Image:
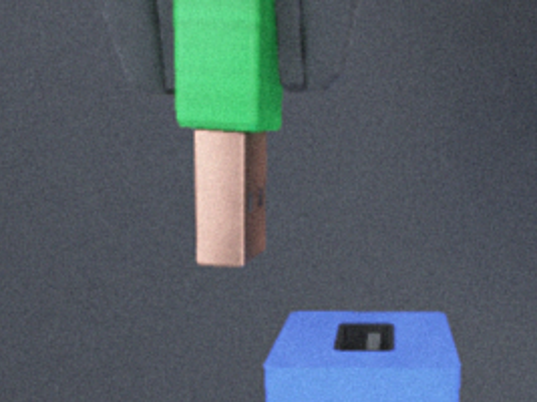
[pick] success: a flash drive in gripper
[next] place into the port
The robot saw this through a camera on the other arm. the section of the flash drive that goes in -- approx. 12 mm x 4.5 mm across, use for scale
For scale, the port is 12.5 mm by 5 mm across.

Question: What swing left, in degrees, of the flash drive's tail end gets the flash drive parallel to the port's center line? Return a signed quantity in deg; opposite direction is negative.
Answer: 3
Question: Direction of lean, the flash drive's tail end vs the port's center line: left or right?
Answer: right
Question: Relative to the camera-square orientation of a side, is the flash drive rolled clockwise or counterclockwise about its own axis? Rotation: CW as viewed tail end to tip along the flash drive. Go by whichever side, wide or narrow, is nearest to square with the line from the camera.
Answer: clockwise
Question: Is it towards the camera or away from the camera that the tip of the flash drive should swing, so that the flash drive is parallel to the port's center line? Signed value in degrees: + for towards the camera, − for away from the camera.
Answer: 1
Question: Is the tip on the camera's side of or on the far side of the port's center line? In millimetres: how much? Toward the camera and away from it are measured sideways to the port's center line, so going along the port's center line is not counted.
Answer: 4 mm to the camera's side
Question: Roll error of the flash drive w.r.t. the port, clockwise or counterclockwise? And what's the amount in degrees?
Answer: 2 degrees clockwise
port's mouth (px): (365, 336)
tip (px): (233, 257)
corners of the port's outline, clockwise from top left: (345, 324), (387, 324), (387, 350), (339, 350)
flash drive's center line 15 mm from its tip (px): (233, 93)
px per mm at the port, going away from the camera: 2.2
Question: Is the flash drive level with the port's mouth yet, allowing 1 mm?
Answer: no
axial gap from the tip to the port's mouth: 9 mm
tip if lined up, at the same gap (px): (365, 251)
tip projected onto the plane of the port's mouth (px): (238, 346)
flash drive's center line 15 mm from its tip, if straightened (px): (223, 93)
